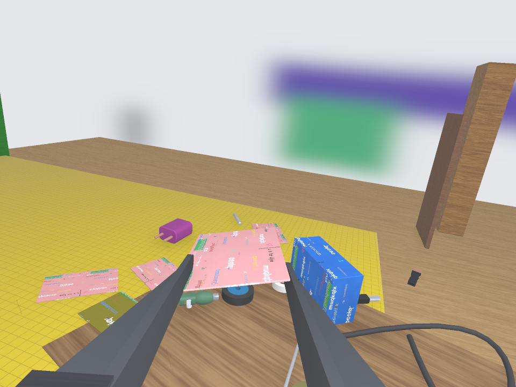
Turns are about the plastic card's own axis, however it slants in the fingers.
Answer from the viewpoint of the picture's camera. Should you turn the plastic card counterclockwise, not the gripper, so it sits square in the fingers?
no
